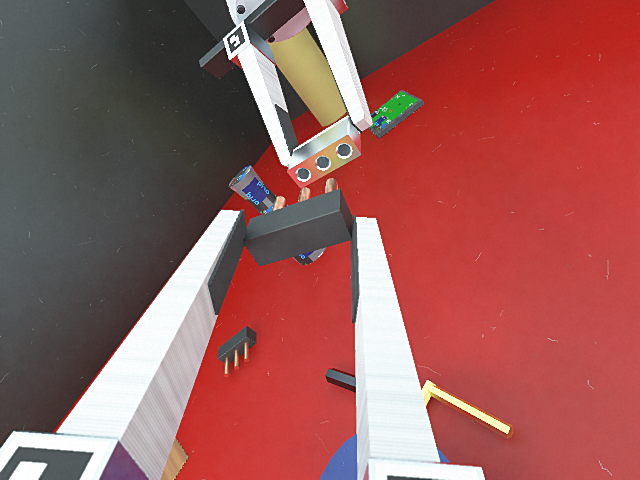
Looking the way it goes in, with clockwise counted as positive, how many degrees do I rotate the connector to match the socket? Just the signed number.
-12
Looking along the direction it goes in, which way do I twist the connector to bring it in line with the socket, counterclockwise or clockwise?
Twist it 12° counterclockwise.
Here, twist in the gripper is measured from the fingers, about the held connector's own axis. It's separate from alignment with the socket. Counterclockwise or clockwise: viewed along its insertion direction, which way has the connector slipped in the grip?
It has slipped counterclockwise in the grip.
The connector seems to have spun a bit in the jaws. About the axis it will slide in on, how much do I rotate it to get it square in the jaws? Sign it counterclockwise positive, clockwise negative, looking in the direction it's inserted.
-24°
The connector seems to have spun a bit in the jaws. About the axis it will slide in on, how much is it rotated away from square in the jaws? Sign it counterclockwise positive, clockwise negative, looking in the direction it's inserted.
24°
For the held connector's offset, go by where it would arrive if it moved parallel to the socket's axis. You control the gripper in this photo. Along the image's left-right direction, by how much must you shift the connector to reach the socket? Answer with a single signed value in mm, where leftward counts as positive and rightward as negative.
-5 mm
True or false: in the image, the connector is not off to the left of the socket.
False
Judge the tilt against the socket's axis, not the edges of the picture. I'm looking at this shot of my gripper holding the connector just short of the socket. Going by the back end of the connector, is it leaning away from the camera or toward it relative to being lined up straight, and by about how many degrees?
Toward the camera, 4°
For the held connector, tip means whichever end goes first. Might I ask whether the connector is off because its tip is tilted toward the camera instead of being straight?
No
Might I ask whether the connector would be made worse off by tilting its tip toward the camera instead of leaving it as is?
No
